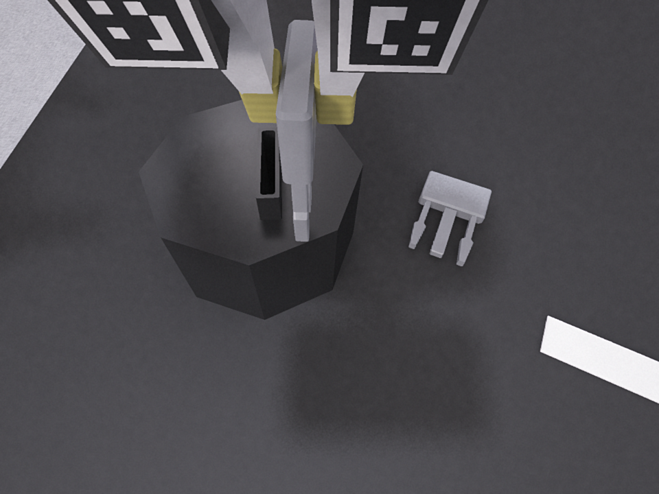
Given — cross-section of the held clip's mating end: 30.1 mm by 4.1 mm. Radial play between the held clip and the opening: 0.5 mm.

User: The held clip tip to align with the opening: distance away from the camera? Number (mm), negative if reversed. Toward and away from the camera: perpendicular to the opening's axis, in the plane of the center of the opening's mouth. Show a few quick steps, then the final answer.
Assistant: Tip at (304, 205), opening at (268, 160)
Gap along the axis ≈ 5.0 mm
Pushed straight in, it lands at (305, 214)
Its miss has a component of 56.7 px closer to the camera
Scale that way ≈ 2.25 px/mm
Offset = 56.7 / 2.25 = 25.2 mm
Answer: 25.2
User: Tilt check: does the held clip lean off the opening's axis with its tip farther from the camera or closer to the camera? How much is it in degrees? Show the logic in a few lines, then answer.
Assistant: If it were straight, the held clip would be seen about 38° from end-on
It's seen about 38° from end-on
Its top leans 38 - 38 = 0°
Answer: 0°
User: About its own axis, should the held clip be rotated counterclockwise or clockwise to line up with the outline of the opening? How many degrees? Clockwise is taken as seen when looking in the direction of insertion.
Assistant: counterclockwise, 6°
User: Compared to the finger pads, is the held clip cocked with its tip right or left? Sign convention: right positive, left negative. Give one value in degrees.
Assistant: -1
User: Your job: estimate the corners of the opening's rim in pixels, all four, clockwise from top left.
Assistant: (261, 130), (275, 130), (275, 194), (260, 194)
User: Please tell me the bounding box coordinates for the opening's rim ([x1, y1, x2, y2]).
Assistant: [260, 130, 275, 194]
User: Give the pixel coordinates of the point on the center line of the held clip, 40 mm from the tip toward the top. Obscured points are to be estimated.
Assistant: (300, 99)
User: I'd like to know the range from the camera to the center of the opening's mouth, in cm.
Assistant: 14.8 cm
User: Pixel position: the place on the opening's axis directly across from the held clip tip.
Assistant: (266, 150)
